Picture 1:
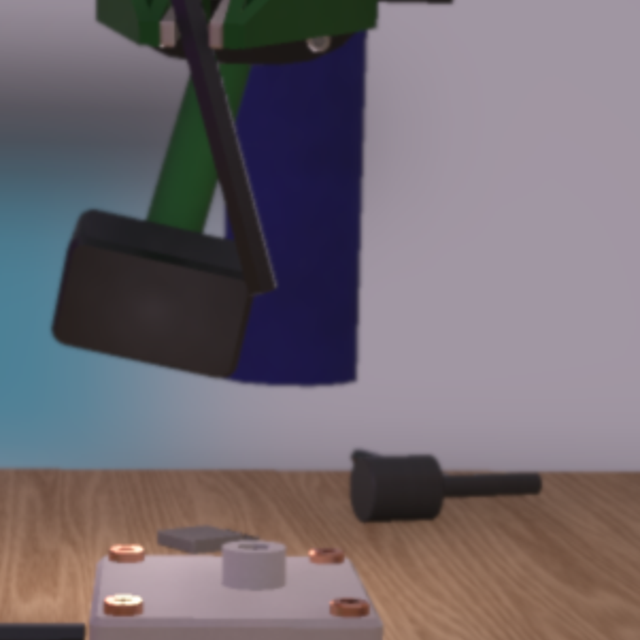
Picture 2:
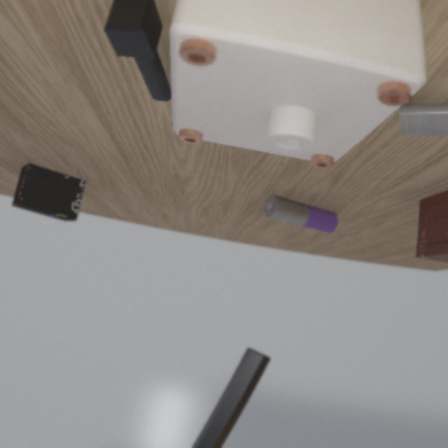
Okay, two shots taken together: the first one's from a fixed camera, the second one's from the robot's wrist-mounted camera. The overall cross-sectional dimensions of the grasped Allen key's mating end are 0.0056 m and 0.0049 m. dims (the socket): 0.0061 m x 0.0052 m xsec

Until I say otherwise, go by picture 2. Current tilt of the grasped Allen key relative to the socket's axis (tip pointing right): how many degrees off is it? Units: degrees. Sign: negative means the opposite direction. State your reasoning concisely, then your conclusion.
Tip at (259, 352)
20 mm back along its center line: (214, 434)
If it were straight, that would be at (239, 441)
The difference has a component of 26.2 px left
At about 4.81 px/mm, that's 26.2 / 4.81 = 5.4 mm
Its back end leans asin(5.4 / 20) = 16° that way, so its tip points right
Answer: 16
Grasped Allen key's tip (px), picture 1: (263, 292)
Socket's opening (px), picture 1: (254, 546)
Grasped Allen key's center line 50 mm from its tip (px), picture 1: (189, 13)
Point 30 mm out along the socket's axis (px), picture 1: (258, 378)
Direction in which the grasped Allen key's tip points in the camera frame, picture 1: [0.25, 0.96, 0.12]
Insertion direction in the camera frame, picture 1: [-0.03, 1.00, 0.09]
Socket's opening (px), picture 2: (290, 144)
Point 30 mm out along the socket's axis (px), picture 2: (270, 279)
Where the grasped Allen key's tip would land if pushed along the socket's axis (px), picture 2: (292, 144)
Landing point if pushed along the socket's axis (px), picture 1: (257, 546)
